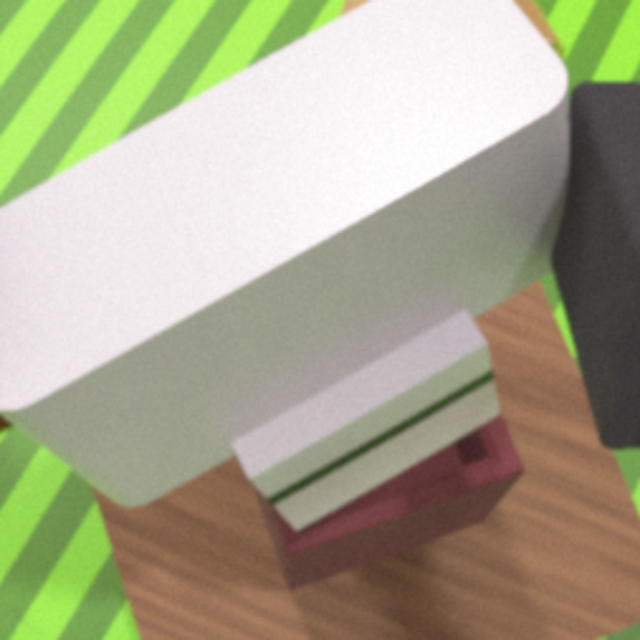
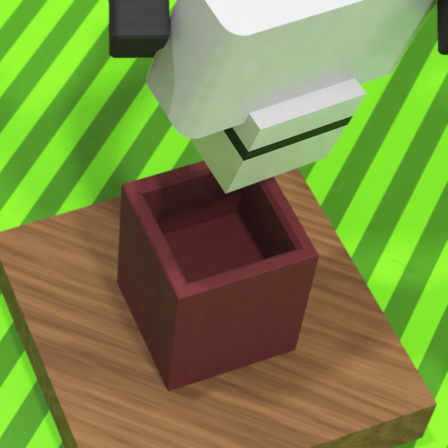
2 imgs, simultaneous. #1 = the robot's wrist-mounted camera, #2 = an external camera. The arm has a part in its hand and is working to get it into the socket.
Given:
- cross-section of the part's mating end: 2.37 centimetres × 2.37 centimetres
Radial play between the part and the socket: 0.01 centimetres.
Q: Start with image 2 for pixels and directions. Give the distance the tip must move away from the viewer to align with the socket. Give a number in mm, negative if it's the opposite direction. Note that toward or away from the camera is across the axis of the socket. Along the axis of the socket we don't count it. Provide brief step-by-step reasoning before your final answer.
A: Image 2: tip at (243, 130), socket at (218, 218)
Image 1: tip at (345, 382), socket at (364, 398)
Let g be the gap along the axis, d the offset away from image 2's camera, and s the offset to the right in image 2
s ≈ 2.3 mm
In image 2 it looks 17.3 mm out along the axis: 0.61 g + 0.8 d - 0.01 s = 17.3
In image 1 it looks 1.2 mm out along the axis: 0.27 g - 0.96 d = 1.2
Solving: g = 21.9 mm, d = 4.9 mm
So: -4.9
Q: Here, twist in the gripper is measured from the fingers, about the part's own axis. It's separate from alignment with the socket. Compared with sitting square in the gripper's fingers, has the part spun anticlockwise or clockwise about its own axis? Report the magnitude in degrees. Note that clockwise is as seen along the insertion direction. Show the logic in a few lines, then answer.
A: Across its tip, its midline runs from (214, 86) to (273, 176)
Square in the fingers, that would run from (239, 84) to (248, 178)
So it's rolled about 27° anticlockwise
So: 27° anticlockwise
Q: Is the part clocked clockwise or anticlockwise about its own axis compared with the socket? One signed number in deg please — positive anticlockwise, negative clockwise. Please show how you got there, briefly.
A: Across its tip, its midline runs from (214, 86) to (273, 176)
Matched to the socket, that would run from (221, 84) to (266, 178)
So it's rolled about 9° anticlockwise
So: 9
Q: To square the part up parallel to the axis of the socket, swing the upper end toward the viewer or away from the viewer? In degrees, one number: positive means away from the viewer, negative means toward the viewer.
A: 1
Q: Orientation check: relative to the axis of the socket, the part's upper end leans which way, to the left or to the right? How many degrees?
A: 12° right
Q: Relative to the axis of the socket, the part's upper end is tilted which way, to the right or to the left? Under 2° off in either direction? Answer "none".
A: Right
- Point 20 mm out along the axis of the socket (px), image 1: (374, 349)
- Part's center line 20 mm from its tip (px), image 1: (309, 309)
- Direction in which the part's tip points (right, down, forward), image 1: [0.20, 0.45, 0.87]
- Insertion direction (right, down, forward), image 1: [0.00, 0.40, 0.92]
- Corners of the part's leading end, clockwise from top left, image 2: (166, 101), (260, 71), (320, 159), (225, 193)
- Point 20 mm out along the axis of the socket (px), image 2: (227, 155)
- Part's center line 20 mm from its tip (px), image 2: (277, 65)
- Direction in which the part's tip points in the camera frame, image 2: [-0.21, 0.50, 0.84]
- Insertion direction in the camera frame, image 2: [-0.01, 0.57, 0.82]
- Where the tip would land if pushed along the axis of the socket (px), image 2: (232, 201)
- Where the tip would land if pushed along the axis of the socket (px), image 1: (339, 433)
